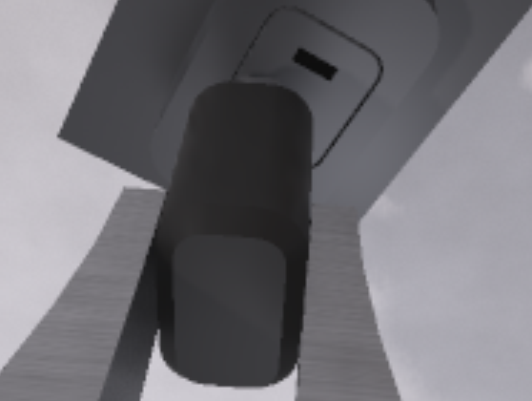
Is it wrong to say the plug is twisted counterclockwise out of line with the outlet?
No
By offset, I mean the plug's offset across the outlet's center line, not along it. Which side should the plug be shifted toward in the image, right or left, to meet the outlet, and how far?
Right, 5.9 mm
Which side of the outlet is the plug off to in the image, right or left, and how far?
Left, 5.9 mm
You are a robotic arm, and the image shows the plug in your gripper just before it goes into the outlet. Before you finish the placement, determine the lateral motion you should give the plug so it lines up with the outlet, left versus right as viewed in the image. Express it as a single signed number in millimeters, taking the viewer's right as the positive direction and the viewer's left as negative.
+5.9 mm
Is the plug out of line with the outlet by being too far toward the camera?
No
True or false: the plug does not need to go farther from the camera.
True
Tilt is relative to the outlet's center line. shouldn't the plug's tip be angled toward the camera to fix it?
yes
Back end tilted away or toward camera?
toward
